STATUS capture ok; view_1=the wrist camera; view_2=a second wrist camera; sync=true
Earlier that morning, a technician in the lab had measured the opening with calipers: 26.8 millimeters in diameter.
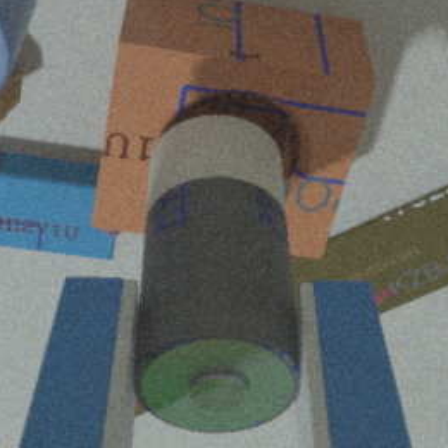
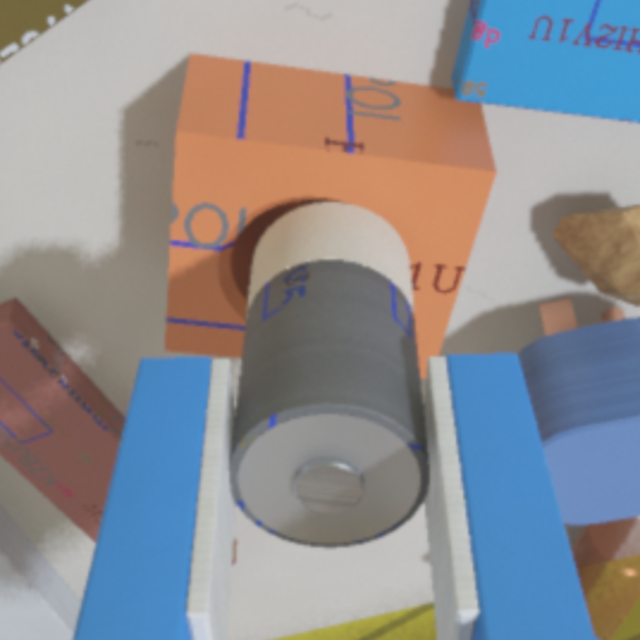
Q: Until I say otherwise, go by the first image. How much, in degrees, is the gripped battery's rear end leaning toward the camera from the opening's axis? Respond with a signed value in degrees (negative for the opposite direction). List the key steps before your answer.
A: Leading end at (215, 164)
50 mm back along its center line: (217, 387)
If it were straight, that would be at (212, 366)
The difference has a component of 21.9 px away from the camera
At about 4.51 px/mm, that's 21.9 / 4.51 = 4.9 mm
Its rear end leans asin(4.9 / 50) = 6° that way, so its leading end points toward the camera
Final answer: -6

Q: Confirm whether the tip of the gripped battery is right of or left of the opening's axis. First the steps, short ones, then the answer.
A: Leading end at (215, 164), opening at (234, 154)
Gap along the axis ≈ 1.3 mm
Pushed straight in, it lands at (216, 160)
Its miss has a component of 18.4 px left
Scale that way ≈ 5.04 px/mm
Offset = 18.4 / 5.04 = 3.7 mm
Final answer: Left

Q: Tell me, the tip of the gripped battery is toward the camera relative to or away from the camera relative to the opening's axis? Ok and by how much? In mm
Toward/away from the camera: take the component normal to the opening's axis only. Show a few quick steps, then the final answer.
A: The first image: leading end at (215, 164), opening at (234, 154)
The second image: leading end at (331, 270), opening at (309, 273)
Let g be the gap along the axis, d the offset away from the first image's camera, and s the offset to the right in the first image
s ≈ -3.6 mm
In the first image it looks 1.9 mm out along the axis: 0.6 g + 0.8 d + 0.01 s = 1.9
In the second image it looks -0.5 mm out along the axis: 0.62 g - 0.78 d + 0.03 s = -0.5
Solving: g = 1.2 mm, d = 1.5 mm
Final answer: Away, 1.5 mm
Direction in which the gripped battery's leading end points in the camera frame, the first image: [-0.02, -0.58, 0.81]
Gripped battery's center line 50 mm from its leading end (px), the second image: (329, 482)
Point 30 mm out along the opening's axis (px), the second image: (308, 400)
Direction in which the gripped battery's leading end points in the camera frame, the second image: [0.01, -0.64, 0.77]
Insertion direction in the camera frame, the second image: [0.00, -0.71, 0.70]
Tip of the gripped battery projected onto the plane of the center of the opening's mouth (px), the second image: (330, 265)
